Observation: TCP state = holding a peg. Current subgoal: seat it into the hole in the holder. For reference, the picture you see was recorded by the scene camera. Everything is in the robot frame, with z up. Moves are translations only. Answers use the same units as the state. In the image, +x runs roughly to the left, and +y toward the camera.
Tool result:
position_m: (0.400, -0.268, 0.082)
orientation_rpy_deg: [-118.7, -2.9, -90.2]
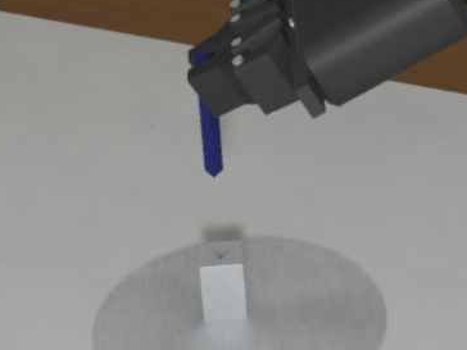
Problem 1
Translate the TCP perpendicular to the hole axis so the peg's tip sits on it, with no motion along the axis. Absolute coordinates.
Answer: (0.400, -0.268, 0.082)
